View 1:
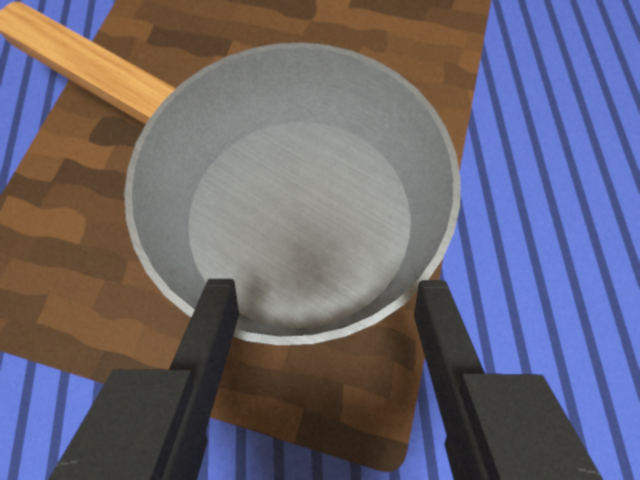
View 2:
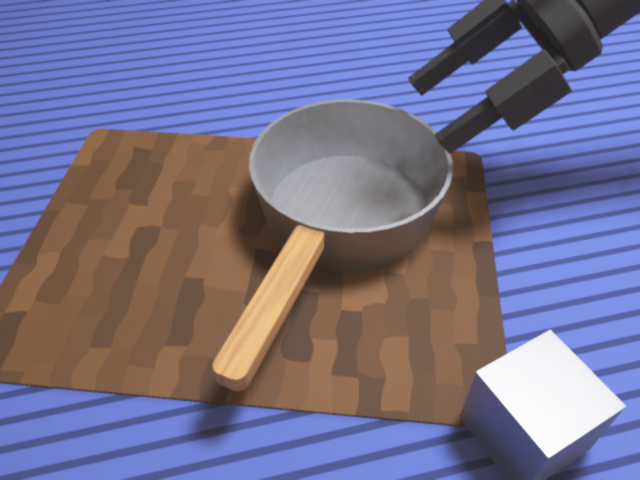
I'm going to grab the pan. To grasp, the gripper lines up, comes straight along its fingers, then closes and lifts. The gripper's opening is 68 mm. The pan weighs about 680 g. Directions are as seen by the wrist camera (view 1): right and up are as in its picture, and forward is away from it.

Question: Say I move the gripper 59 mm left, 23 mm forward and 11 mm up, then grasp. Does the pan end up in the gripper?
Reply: No

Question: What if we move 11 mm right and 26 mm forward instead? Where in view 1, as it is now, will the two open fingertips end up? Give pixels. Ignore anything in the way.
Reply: (273, 289) and (426, 290)

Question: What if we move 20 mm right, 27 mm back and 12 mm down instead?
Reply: (284, 349) and (502, 352)

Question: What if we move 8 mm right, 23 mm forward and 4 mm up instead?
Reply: (267, 281) and (422, 282)

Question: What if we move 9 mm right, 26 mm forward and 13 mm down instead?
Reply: (269, 318) and (422, 319)
